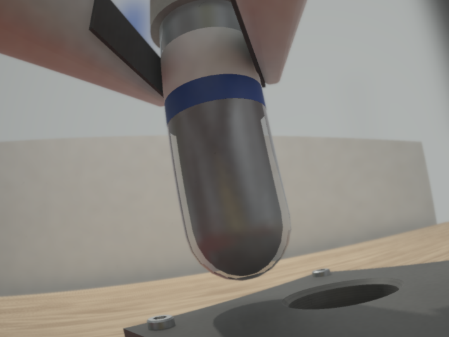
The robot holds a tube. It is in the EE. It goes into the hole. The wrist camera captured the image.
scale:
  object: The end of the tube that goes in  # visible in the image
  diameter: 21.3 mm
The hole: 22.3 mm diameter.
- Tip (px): (250, 278)
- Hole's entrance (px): (342, 291)
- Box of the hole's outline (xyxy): [287, 279, 398, 307]
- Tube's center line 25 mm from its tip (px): (223, 156)
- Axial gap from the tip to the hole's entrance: 5.6 mm
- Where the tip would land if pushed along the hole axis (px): (254, 304)
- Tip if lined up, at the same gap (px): (338, 264)
